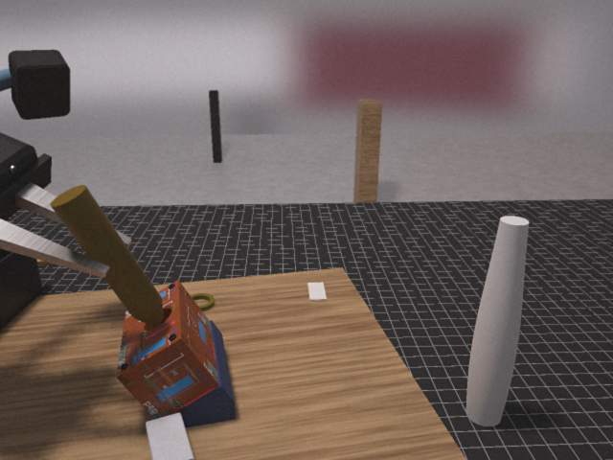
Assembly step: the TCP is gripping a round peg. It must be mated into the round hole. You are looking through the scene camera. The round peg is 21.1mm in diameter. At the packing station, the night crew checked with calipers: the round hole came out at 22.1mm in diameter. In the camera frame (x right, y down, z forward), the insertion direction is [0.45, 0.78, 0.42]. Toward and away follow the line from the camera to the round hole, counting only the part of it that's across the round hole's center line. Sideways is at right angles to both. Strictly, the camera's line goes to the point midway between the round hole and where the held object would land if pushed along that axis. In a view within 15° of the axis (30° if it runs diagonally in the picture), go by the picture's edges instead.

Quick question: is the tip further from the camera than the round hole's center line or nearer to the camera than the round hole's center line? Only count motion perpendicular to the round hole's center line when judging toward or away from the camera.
Nearer
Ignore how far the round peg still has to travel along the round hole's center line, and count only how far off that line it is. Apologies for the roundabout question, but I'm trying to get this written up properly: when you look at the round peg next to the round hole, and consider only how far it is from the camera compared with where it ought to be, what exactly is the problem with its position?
It's too close to the camera
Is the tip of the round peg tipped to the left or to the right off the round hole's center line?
Left
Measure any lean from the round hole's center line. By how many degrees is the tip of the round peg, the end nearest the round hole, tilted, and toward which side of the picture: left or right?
3° to the left
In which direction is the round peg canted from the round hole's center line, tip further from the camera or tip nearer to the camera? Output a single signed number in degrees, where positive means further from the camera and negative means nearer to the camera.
6
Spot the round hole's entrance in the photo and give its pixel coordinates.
[156, 318]
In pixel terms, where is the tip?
[156, 320]
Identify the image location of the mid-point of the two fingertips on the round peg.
[118, 257]
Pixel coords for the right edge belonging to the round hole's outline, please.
[169, 307]
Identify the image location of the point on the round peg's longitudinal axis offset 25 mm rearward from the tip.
[137, 292]
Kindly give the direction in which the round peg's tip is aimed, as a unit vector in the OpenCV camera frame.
[0.35, 0.79, 0.50]
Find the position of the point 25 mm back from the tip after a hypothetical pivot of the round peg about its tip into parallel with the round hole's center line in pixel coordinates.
[133, 292]
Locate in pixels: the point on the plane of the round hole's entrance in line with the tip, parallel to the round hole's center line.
[163, 328]
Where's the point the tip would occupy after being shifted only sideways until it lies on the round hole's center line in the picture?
[150, 310]
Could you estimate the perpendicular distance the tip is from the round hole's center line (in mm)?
18.8 mm
